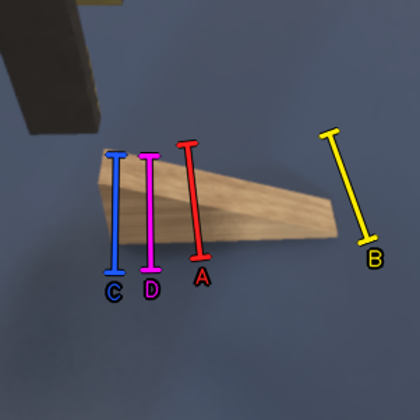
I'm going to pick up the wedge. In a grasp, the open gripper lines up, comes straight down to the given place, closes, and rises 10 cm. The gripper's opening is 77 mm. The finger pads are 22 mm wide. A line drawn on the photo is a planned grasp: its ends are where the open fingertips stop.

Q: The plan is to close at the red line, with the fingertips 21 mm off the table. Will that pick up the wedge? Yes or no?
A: Yes
